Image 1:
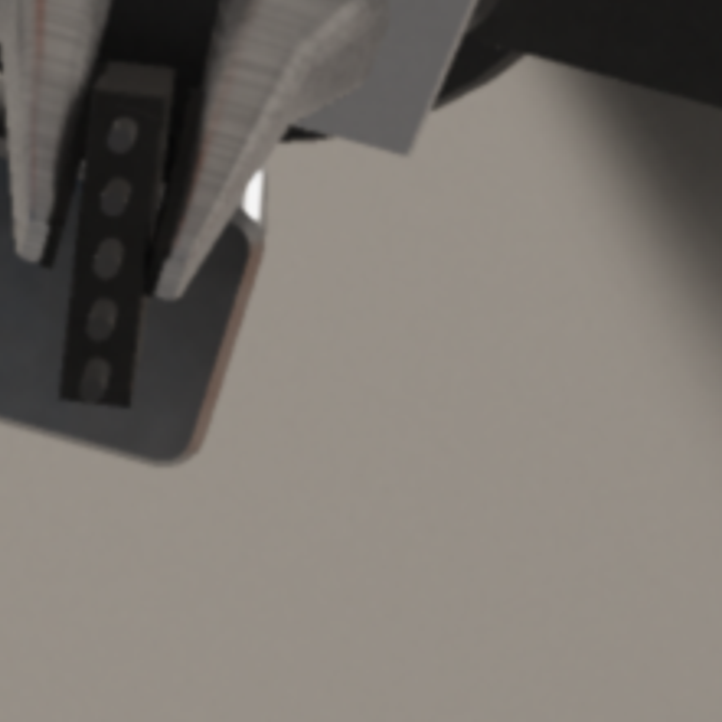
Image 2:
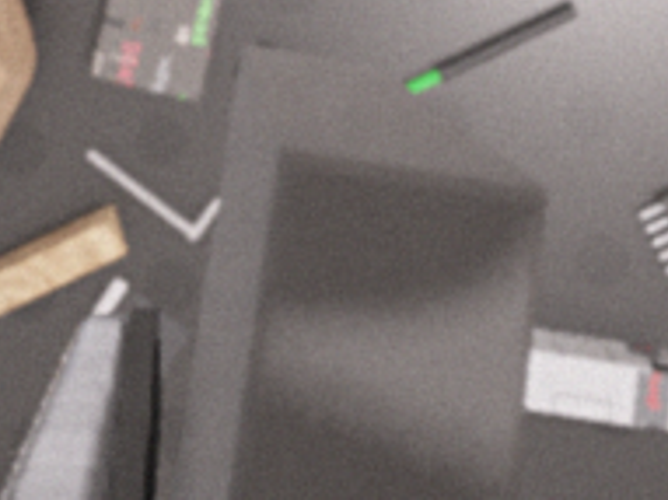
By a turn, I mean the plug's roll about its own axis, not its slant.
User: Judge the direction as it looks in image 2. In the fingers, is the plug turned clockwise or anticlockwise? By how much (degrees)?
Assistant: 9° clockwise
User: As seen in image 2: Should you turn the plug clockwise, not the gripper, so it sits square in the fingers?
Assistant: No
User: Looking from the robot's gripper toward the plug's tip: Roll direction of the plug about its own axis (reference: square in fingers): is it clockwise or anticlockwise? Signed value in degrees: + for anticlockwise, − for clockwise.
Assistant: -9
